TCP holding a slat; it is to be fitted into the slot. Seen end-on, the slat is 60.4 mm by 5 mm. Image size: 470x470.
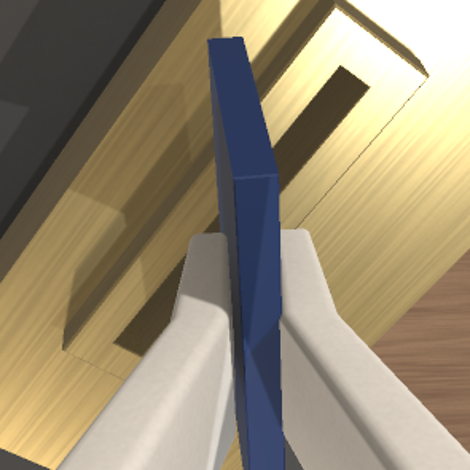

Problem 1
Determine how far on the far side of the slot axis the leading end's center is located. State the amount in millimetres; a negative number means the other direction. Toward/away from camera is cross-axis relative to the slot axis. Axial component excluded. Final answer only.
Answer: -1.3
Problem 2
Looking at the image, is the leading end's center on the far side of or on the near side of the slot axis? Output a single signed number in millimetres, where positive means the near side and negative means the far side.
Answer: 1.3
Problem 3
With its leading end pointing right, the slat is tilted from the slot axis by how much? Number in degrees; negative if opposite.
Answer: 0
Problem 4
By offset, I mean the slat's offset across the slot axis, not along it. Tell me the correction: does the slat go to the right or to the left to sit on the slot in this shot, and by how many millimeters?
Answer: To the left, 0.6 millimeters
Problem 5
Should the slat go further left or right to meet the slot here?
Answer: left
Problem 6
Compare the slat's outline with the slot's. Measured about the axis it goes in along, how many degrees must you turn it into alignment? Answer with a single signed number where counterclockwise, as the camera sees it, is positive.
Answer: -39 degrees
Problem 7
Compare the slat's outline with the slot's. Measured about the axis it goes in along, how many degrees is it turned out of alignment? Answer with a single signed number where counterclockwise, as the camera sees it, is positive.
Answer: +39 degrees
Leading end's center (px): (235, 221)
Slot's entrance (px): (231, 225)
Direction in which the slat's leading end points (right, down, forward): [-0.11, -0.62, 0.78]
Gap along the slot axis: 1.4 mm
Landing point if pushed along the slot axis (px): (234, 217)
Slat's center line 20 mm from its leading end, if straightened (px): (246, 294)
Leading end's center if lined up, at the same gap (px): (232, 229)
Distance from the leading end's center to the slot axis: 1.5 mm
